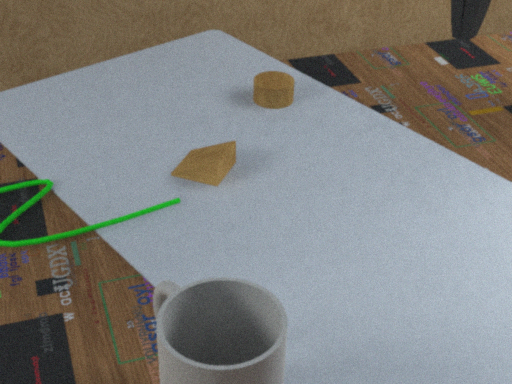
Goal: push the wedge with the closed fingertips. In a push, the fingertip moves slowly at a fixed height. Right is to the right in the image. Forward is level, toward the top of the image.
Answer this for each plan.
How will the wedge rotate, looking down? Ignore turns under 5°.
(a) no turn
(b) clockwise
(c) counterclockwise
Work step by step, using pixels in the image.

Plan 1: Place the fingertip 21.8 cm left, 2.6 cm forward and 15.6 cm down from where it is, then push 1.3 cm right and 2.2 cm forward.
Center of mass: [209, 162]
Path: [186, 182] to [202, 169]
Looking along the push, its line passes 0.2 cm right of the center of mass.
That leaves almost no lever to turn it.
Answer: a
